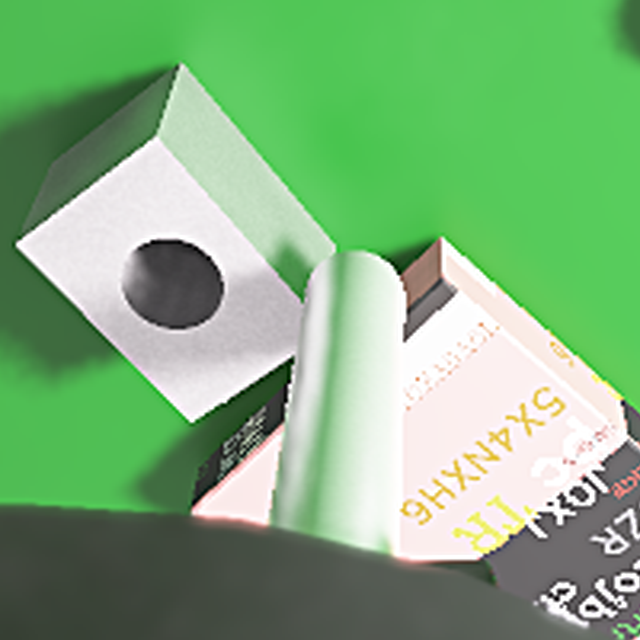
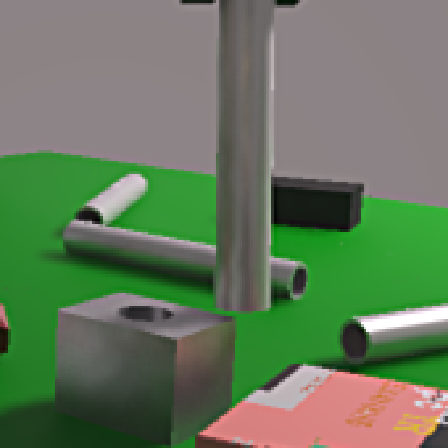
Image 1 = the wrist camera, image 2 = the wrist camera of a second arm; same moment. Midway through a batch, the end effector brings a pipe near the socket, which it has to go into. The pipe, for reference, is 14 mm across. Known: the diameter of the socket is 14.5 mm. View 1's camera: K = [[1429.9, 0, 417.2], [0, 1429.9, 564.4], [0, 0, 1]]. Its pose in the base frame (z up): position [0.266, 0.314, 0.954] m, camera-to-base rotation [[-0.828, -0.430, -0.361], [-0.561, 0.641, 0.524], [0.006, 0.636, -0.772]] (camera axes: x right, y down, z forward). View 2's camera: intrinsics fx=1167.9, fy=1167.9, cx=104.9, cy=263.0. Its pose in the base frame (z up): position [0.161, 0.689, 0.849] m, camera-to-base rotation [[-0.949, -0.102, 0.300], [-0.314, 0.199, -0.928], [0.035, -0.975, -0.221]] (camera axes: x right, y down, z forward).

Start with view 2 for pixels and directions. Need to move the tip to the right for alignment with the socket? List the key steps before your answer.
Tip at [242, 307], socket at [144, 313]
Gap along the axis ≈ 0.9 mm
Pushed straight in, it lands at [242, 310]
Its miss has a component of 97.0 px to the right
Scale that way ≈ 3.93 px/mm
Offset = 97.0 / 3.93 = 24.7 mm
=> no

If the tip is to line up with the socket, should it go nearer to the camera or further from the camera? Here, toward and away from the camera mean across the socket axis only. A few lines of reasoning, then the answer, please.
View 2: tip at [242, 307], socket at [144, 313]
View 1: tip at [355, 297], socket at [172, 284]
Let g be the gap along the axis, d the offset away from view 2's camera, and s the offset to the right in view 2
s ≈ 24.7 mm
In view 2 it looks 2.6 mm out along the axis: 0.97 g + 0.26 d - 0.01 s = 2.6
In view 1 it looks -5.5 mm out along the axis: 0.5 g - 0.87 d + 0.03 s = -5.5
Solving: g = 0.9 mm, d = 7.7 mm
=> nearer

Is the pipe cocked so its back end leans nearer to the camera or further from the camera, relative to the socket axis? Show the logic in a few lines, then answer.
If it were straight, the pipe would be seen about 75° from end-on
It's seen about 81° from end-on
Its back end leans 81 - 75 = 6° further from the camera, so its tip points nearer to the camera
=> further
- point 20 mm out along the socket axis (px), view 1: [153, 359]
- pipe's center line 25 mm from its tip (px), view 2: [243, 210]
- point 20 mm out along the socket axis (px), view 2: [148, 235]
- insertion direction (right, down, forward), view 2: [-0.03, 0.97, 0.22]
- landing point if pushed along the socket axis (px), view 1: [355, 294]
